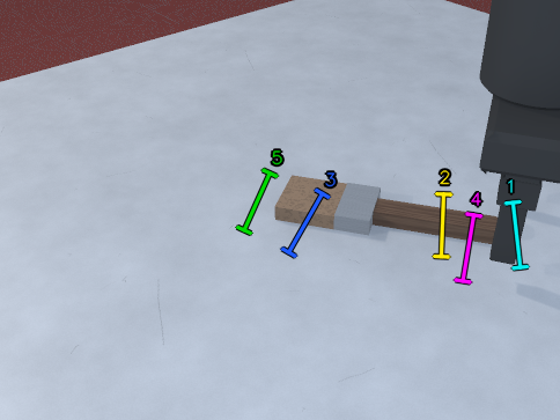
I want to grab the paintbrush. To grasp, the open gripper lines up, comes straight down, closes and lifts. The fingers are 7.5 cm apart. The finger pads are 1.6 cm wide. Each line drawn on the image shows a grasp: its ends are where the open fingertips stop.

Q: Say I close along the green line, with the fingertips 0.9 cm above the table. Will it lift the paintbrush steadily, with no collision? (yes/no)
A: no
